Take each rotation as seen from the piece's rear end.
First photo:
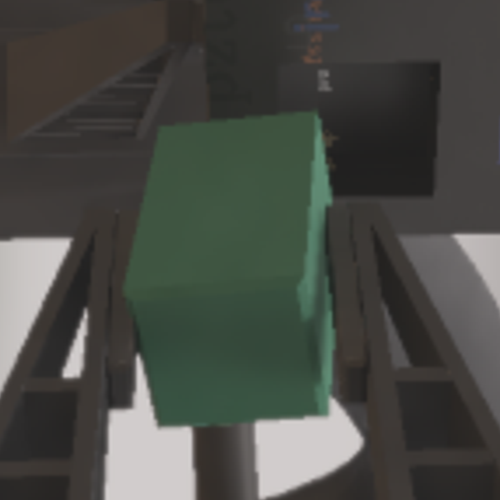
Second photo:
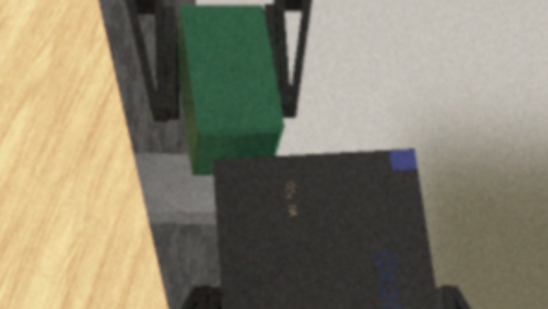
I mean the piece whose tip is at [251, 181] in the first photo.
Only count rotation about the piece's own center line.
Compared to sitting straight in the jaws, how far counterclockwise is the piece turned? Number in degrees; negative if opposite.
8.1
